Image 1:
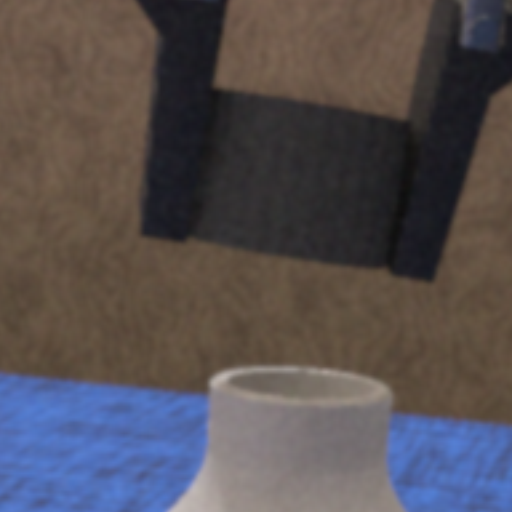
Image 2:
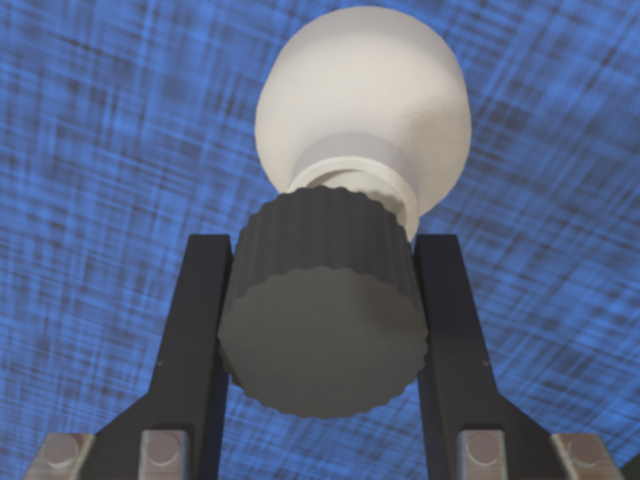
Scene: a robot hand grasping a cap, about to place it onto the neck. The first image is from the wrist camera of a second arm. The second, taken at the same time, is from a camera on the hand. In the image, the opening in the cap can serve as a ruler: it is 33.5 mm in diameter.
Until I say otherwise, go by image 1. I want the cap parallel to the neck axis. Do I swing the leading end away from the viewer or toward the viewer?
Away
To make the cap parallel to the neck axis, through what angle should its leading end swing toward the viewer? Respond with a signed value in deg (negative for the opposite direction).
-3
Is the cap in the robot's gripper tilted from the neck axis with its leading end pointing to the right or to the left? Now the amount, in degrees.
Left, 6°
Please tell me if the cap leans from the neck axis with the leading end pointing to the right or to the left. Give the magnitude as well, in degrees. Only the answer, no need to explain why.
Left, 6°
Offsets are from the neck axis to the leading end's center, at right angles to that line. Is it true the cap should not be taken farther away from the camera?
Yes
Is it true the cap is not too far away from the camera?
No
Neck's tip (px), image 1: (301, 383)
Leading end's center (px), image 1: (283, 251)
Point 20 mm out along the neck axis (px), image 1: (308, 273)
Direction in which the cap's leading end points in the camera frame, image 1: [-0.16, 0.96, 0.22]
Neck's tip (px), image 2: (350, 217)
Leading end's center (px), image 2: (323, 261)
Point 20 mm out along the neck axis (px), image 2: (343, 269)
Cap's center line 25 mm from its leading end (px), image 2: (323, 346)
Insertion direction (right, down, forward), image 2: [0.11, -0.59, 0.80]
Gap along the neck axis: 23.2 mm
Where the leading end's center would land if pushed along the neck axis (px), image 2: (333, 200)
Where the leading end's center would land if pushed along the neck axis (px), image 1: (276, 378)
